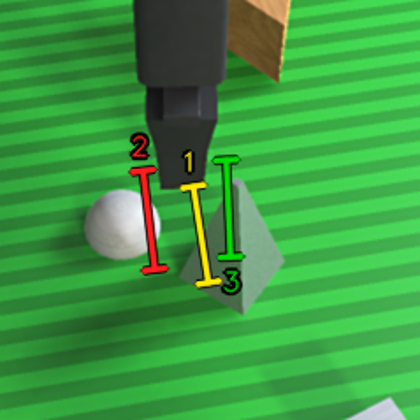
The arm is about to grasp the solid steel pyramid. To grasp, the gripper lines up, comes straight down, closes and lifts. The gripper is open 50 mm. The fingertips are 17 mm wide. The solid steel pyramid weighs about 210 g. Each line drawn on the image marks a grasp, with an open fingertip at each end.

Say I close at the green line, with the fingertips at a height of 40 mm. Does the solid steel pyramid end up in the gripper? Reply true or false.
true
